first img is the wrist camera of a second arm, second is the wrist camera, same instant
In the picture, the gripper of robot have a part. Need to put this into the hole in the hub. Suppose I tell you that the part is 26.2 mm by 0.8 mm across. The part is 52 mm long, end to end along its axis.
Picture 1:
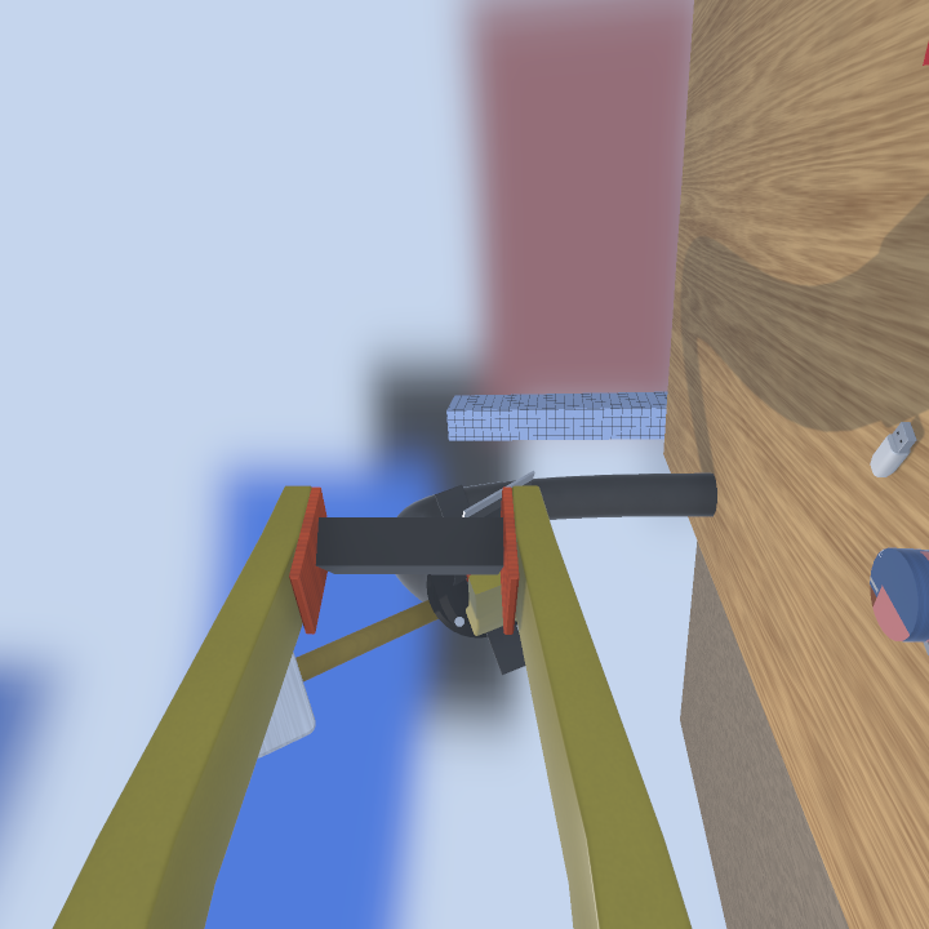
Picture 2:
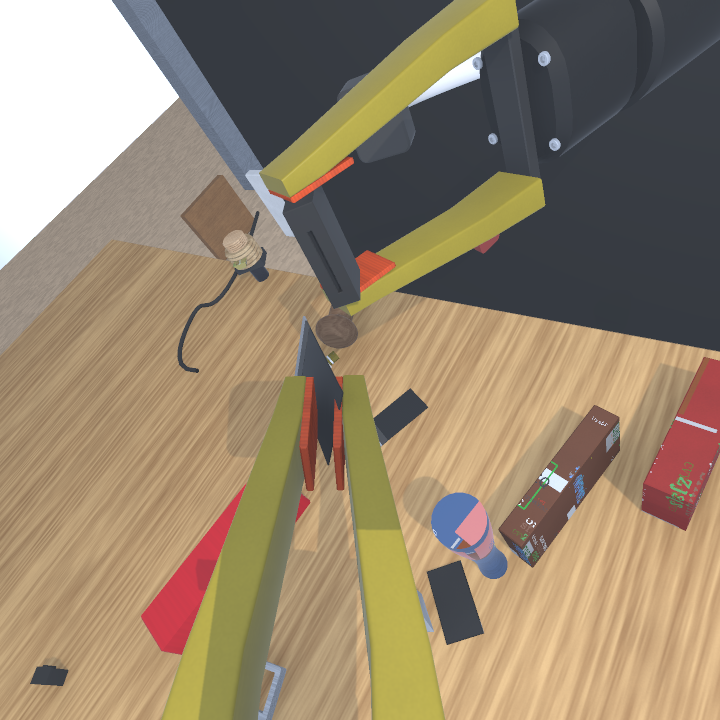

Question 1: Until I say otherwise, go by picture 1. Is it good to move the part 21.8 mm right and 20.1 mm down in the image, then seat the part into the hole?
Not yet. That move goes the wrong way. Swing the part's back end 4° right and 20° up in the image, pivoting on its tip. Twist it 35° counterclockwise, as seen from its back end. Shift the part 21.8 mm left and 20.1 mm down in the image. Then slide it straight in.
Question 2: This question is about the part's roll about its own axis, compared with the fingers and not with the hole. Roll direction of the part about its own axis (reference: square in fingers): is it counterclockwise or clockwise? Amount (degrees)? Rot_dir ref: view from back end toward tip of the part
12° clockwise
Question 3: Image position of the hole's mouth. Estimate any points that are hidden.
[422, 553]
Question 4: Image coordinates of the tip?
[500, 491]
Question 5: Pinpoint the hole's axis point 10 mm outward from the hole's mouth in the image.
[424, 557]
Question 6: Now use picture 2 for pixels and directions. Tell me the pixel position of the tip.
[299, 347]
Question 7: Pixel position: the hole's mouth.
[325, 263]
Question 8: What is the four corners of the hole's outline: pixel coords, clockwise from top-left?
[307, 232], [311, 231], [342, 291], [338, 293]
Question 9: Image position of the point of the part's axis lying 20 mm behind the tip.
[311, 374]
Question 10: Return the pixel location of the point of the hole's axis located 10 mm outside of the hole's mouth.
[324, 278]
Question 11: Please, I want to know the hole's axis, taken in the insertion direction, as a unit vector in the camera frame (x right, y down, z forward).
[-0.01, -0.67, 0.74]
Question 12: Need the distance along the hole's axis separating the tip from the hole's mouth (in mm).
14.4
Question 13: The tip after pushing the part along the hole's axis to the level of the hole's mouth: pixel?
[302, 324]
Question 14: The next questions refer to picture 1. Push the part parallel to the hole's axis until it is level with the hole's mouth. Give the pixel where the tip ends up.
[503, 479]
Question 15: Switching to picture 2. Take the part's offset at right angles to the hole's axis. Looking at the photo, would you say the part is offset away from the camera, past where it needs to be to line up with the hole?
Yes
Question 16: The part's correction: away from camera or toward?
Toward the camera.
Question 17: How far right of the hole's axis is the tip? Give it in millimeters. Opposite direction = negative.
-6.4
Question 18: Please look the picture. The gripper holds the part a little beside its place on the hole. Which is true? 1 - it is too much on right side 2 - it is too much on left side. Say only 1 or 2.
2
